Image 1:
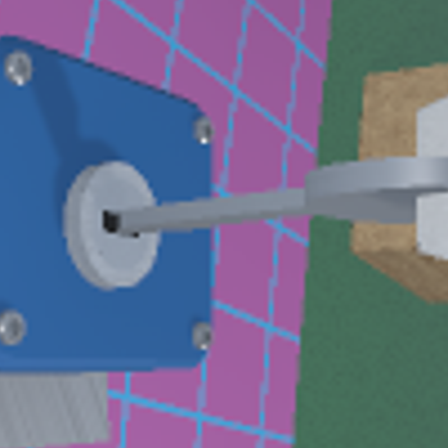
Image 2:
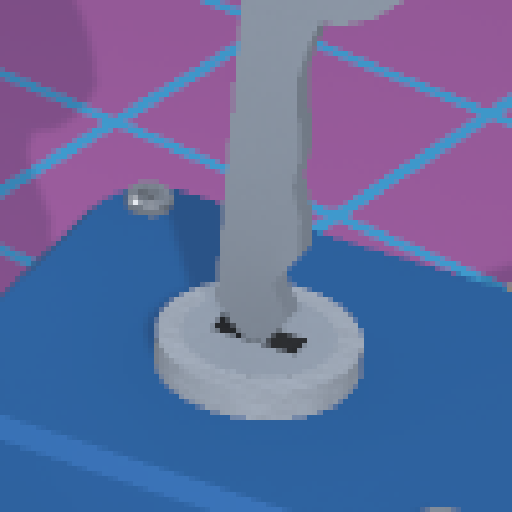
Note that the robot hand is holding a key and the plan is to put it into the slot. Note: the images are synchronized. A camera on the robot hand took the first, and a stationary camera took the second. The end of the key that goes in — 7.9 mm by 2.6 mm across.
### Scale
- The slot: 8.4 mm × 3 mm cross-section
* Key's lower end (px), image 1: (122, 224)
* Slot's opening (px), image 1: (121, 224)
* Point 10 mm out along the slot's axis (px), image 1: (175, 217)
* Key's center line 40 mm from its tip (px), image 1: (366, 197)
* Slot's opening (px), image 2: (259, 334)
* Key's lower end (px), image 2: (259, 333)
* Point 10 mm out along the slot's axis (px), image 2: (268, 239)
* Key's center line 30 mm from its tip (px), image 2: (286, 40)
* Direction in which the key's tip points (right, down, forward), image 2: [0.01, 0.83, 0.56]
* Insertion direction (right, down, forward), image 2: [0.01, 0.83, 0.56]
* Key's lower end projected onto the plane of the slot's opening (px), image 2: (259, 334)
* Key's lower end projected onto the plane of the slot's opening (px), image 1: (121, 224)
